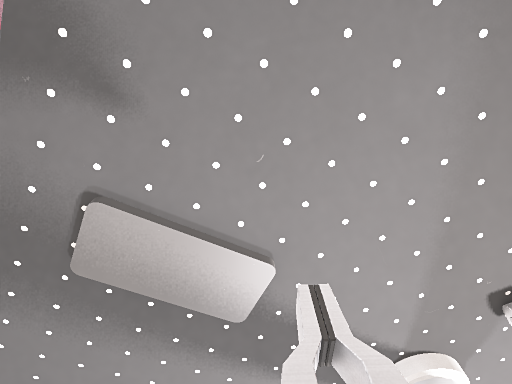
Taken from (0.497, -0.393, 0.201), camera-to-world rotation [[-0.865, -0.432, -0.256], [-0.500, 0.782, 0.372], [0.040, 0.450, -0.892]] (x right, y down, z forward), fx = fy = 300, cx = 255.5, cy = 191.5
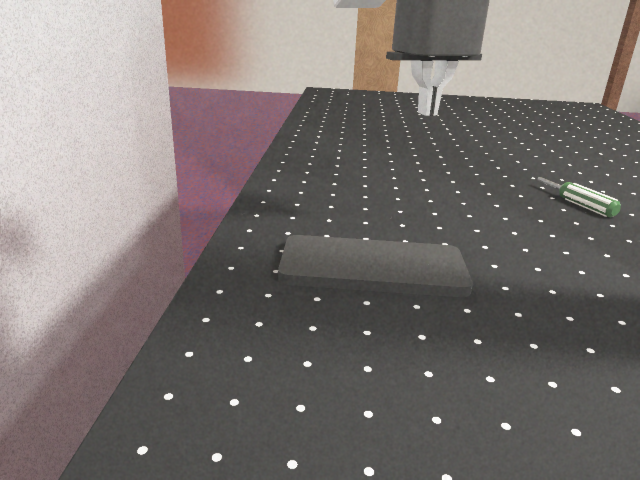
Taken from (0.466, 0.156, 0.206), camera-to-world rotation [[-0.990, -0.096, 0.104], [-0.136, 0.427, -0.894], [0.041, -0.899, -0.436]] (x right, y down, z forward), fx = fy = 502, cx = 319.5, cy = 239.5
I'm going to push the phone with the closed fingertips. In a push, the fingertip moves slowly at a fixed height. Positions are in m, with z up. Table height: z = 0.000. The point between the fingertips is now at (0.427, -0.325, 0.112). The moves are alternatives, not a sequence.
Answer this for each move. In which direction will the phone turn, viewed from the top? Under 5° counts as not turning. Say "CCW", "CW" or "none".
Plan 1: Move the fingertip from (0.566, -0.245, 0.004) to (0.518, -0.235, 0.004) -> none
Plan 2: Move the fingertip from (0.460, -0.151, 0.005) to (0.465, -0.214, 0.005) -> none
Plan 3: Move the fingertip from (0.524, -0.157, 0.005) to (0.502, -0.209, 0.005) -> CW
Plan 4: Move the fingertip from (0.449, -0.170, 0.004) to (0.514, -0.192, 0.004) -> CW
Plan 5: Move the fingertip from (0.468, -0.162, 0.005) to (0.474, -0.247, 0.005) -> CW
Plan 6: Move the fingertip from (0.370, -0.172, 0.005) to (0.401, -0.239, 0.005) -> CCW
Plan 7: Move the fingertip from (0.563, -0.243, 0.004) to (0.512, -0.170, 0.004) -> CCW
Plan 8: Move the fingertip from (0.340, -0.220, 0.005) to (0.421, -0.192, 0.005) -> CW
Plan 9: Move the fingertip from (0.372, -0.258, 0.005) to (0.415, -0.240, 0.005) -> none
